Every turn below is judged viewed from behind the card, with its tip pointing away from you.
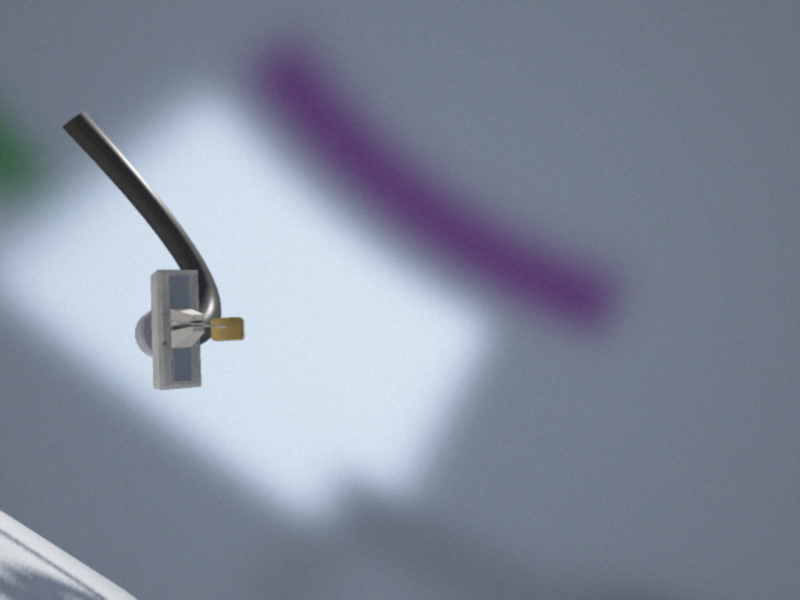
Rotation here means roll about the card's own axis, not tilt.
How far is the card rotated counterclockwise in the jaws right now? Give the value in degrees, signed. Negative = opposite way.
10
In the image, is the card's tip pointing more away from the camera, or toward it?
Toward
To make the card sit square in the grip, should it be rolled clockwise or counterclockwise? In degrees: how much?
10° clockwise
